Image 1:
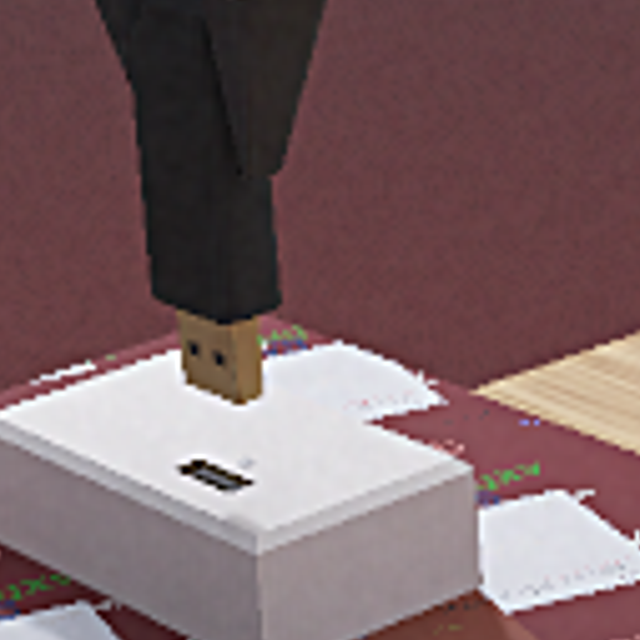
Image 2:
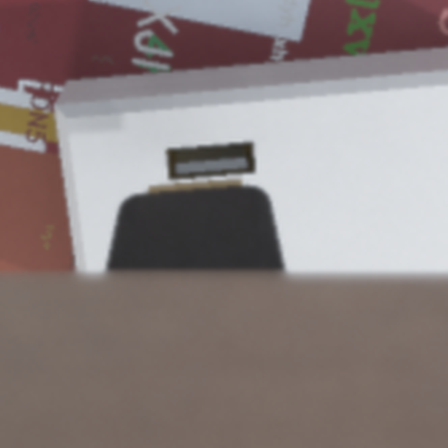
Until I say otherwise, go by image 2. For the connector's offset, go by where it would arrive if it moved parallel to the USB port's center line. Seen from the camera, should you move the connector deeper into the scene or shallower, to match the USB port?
Shallower

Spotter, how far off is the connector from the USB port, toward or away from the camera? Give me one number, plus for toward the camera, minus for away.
-1 mm

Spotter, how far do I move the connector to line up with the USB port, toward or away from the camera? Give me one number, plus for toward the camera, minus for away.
+1 mm

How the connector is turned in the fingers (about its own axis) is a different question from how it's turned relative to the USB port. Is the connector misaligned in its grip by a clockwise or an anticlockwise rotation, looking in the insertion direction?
Anticlockwise

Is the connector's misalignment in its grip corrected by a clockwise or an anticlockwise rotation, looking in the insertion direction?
Clockwise

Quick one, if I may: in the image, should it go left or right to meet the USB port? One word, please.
right

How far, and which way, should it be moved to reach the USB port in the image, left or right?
2 mm right

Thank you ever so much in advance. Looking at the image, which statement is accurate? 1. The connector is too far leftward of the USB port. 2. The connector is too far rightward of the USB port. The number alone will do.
1
